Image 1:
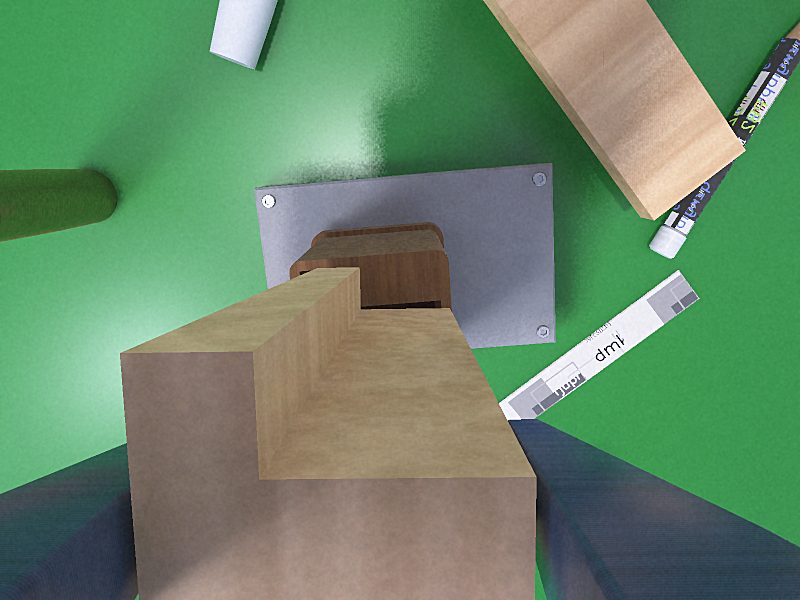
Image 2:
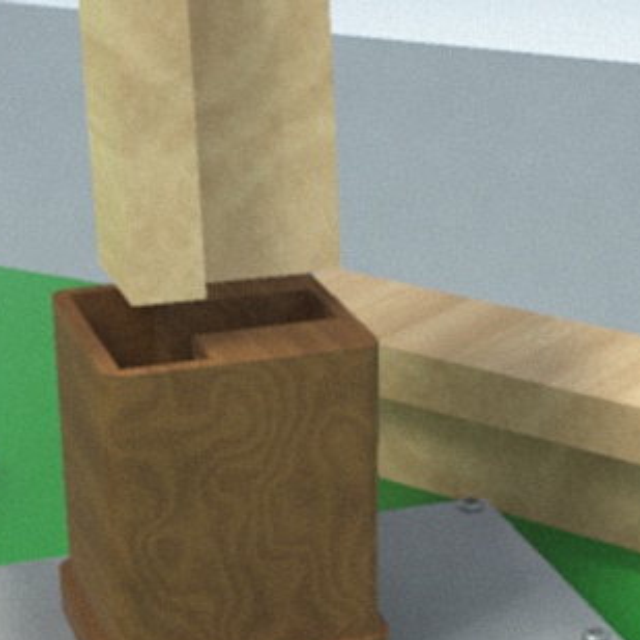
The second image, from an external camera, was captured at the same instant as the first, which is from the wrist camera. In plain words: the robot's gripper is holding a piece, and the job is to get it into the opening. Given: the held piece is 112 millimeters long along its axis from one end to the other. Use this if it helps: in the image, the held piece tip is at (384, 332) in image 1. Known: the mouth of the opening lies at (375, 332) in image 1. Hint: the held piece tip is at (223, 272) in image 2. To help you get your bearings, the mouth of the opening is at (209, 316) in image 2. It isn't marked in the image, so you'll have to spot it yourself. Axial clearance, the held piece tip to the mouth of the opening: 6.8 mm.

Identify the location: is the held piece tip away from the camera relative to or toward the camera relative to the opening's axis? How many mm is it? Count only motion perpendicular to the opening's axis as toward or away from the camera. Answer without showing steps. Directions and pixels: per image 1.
Toward, 2.6 mm

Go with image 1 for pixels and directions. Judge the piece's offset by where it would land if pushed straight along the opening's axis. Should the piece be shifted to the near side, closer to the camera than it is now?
No

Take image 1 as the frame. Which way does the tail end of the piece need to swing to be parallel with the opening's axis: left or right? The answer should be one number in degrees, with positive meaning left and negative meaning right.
-1

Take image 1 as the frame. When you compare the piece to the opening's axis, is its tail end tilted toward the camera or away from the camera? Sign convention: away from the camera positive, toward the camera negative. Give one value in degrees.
-6

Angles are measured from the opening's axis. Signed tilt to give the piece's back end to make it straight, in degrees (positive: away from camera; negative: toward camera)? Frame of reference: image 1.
+6°

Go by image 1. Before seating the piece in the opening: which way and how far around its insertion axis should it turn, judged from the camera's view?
counterclockwise 4°

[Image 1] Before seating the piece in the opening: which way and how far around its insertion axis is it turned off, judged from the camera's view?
clockwise 4°
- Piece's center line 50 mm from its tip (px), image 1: (374, 376)
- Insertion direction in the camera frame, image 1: [0.01, -0.23, 0.97]
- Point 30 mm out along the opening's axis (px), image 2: (203, 141)
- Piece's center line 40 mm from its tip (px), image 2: (209, 30)
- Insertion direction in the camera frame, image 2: [0.03, 0.90, 0.44]
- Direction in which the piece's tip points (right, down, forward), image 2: [0.06, 0.94, 0.35]
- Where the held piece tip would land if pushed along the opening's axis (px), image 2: (225, 311)
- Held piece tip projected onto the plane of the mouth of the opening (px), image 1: (385, 325)
